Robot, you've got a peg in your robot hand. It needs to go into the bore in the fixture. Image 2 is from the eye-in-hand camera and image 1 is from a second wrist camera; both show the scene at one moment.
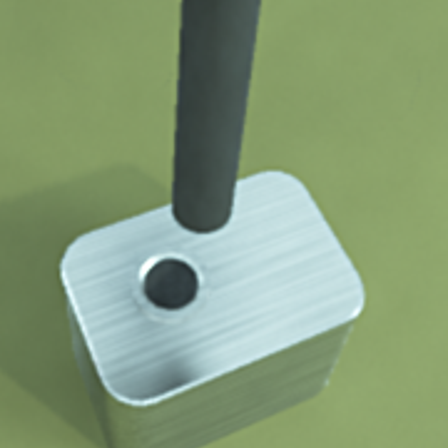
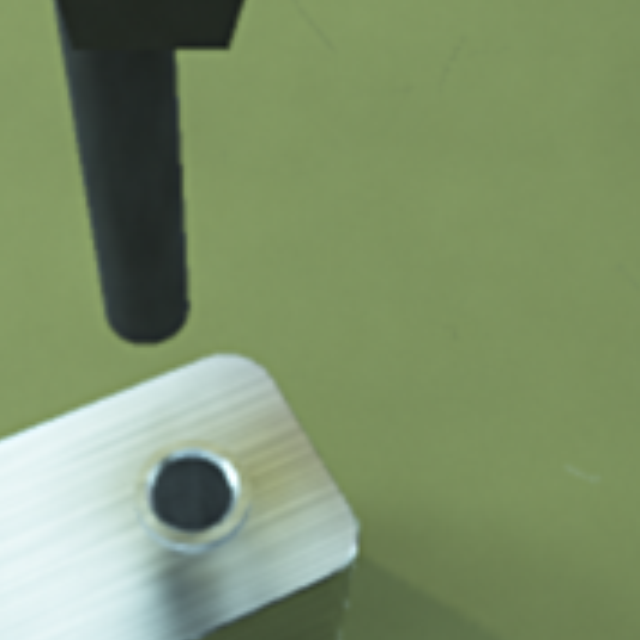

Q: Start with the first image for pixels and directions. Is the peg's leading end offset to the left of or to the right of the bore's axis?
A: right
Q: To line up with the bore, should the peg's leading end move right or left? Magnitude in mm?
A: left, 4 mm
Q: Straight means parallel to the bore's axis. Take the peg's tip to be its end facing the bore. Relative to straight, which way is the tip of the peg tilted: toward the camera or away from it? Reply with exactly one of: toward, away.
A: toward
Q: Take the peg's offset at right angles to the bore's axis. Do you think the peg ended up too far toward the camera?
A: Yes
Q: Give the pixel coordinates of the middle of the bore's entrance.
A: (170, 281)
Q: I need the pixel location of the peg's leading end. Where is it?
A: (201, 208)
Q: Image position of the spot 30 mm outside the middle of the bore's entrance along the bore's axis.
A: (176, 181)
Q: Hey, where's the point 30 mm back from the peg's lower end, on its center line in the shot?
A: (216, 48)
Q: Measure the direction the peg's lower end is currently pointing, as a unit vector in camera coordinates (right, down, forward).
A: [-0.05, 0.69, 0.73]
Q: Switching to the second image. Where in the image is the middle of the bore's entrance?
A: (191, 490)
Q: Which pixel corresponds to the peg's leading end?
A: (147, 308)
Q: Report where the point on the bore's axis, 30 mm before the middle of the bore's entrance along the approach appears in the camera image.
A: (183, 348)
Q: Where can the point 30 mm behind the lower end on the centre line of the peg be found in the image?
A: (126, 114)
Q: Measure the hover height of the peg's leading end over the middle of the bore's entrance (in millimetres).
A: 30 mm
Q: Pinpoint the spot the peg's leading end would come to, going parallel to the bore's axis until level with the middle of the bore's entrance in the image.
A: (161, 455)
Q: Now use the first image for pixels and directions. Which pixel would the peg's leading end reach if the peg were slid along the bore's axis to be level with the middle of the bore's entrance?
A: (191, 306)
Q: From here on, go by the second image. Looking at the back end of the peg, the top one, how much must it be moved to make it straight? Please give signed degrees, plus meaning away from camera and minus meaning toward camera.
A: +4°
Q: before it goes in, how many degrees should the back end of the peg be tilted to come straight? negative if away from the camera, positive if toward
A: -4°
